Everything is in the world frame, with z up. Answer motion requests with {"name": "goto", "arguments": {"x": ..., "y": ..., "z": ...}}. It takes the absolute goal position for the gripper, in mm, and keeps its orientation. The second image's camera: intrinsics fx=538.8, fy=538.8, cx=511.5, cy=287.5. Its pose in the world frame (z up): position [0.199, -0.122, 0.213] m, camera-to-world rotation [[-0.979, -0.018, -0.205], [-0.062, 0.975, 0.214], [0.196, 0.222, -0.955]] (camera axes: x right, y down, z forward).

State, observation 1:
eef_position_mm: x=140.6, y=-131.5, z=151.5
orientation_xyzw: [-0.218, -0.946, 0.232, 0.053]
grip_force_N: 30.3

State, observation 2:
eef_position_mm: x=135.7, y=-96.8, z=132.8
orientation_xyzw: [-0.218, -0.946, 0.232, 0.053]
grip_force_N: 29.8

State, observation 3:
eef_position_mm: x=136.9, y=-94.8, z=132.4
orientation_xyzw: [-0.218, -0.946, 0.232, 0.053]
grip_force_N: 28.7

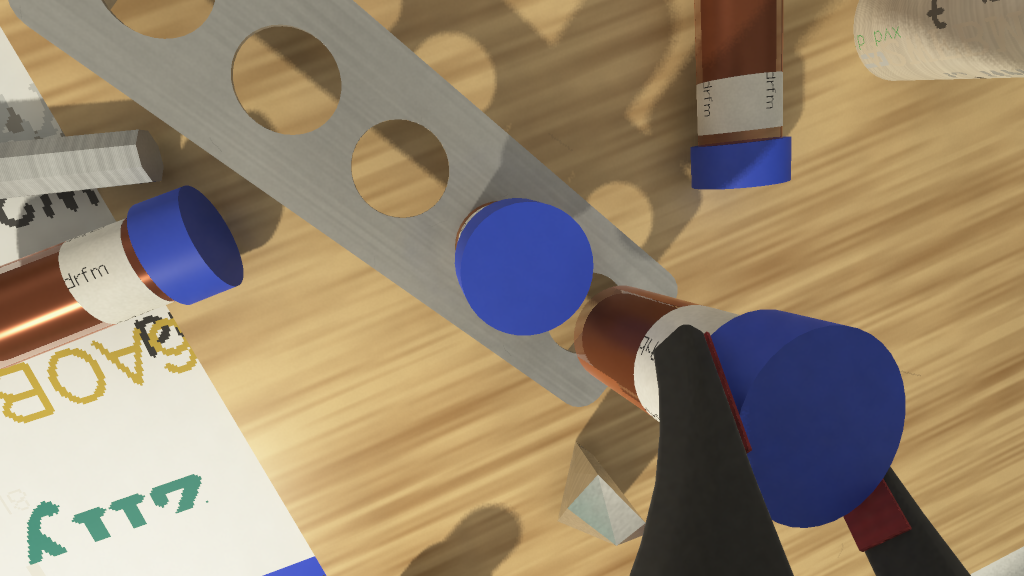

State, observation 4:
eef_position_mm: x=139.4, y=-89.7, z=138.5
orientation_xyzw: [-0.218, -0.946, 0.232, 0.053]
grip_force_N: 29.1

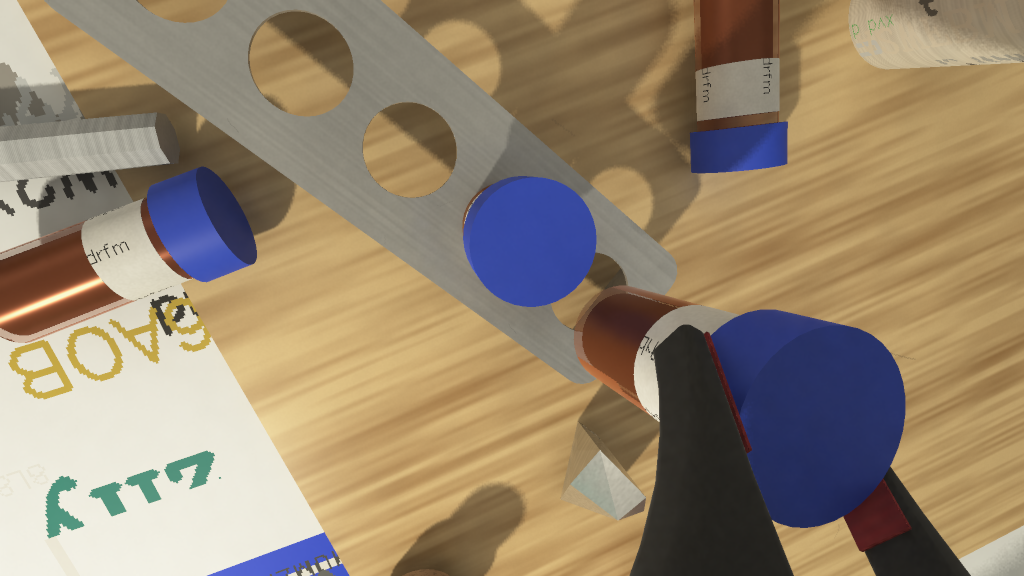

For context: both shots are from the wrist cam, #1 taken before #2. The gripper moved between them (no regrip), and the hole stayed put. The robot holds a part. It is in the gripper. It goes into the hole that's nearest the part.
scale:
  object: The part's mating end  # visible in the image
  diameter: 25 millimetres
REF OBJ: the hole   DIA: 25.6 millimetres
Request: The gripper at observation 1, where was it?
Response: x=140.6, y=-131.5, z=151.5
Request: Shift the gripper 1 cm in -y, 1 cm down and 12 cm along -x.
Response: {"name": "goto", "arguments": {"x": 19.4, "y": -99.7, "z": 128.5}}
